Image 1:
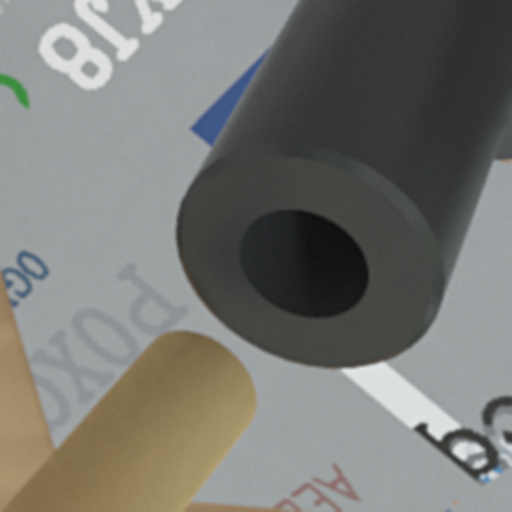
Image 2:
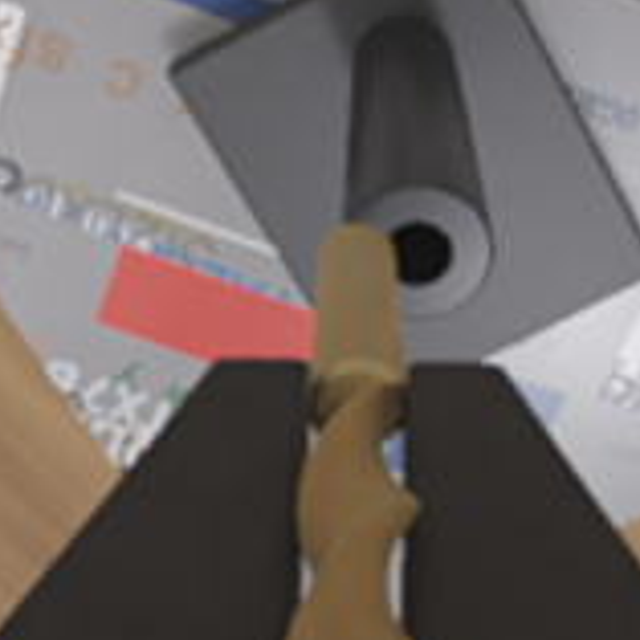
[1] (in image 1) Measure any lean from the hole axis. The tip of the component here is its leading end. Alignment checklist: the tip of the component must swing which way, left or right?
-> left
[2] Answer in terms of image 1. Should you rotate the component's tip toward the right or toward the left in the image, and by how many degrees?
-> Toward the left, 8°
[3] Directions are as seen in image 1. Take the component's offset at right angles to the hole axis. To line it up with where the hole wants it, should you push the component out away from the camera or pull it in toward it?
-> Pull in
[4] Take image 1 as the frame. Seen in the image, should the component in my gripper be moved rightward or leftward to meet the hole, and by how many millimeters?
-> Rightward, 2 mm
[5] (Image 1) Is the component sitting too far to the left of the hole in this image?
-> Yes
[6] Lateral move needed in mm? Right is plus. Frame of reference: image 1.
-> 2 mm
